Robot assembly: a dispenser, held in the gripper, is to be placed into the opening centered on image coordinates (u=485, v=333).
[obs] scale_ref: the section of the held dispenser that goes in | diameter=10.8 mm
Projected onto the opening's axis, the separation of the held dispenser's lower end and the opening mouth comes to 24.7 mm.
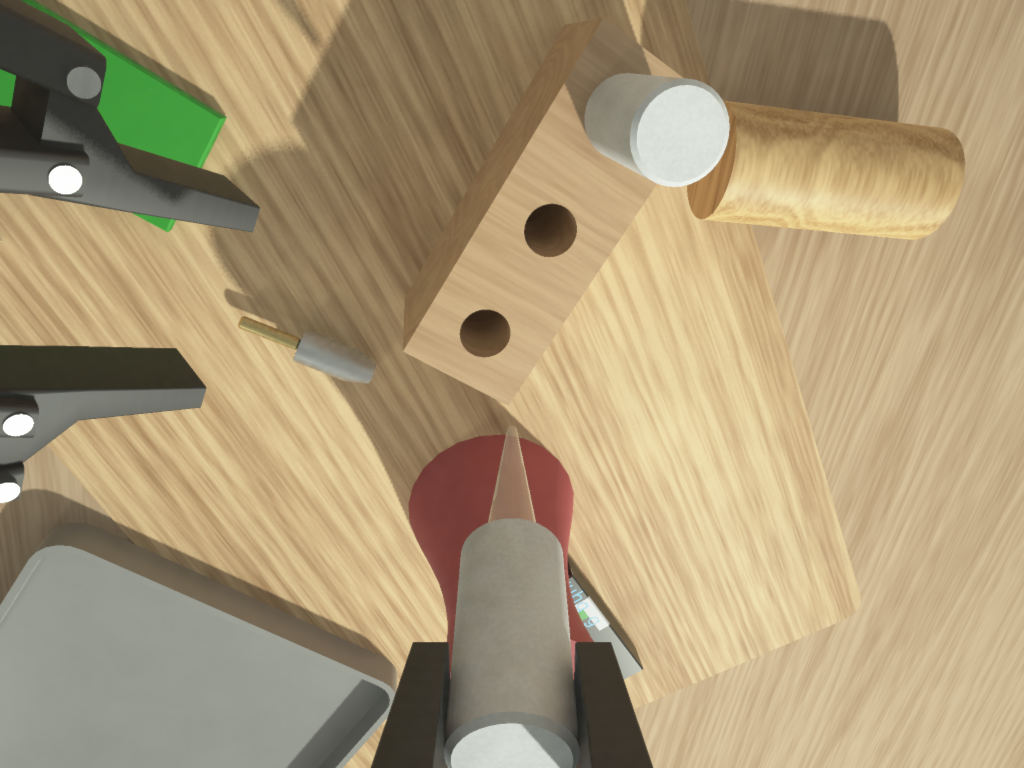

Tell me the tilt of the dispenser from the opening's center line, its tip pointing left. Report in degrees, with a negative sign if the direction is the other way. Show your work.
Tip at (512, 429)
50 mm back along its center line: (512, 593)
If it were straight, that would be at (549, 569)
The difference has a component of 42.4 px left
At about 5.94 px/mm, that's 42.4 / 5.94 = 7.1 mm
Its back end leans asin(7.1 / 50) = 8° that way, so its tip points right
Answer: -8

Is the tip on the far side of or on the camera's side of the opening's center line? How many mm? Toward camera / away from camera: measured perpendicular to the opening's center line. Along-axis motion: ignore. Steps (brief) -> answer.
Tip at (512, 429), opening at (485, 333)
Gap along the axis ≈ 24.7 mm
Pushed straight in, it lands at (500, 384)
Its miss has a component of 53.3 px away from the camera
Scale that way ≈ 3.59 px/mm
Offset = 53.3 / 3.59 = 14.8 mm
Answer: Far side, 14.8 mm

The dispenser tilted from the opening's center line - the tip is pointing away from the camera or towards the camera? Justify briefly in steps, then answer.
Tip at (512, 429)
50 mm back along its center line: (512, 593)
If it were straight, that would be at (549, 569)
The difference has a component of 15.4 px away from the camera
At about 4.66 px/mm, that's 15.4 / 4.66 = 3.3 mm
Its back end leans asin(3.3 / 50) = 4° that way, so its tip points towards the camera
Answer: Towards
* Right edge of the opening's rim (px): (509, 327)
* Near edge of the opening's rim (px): (479, 310)
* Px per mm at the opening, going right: 4.0
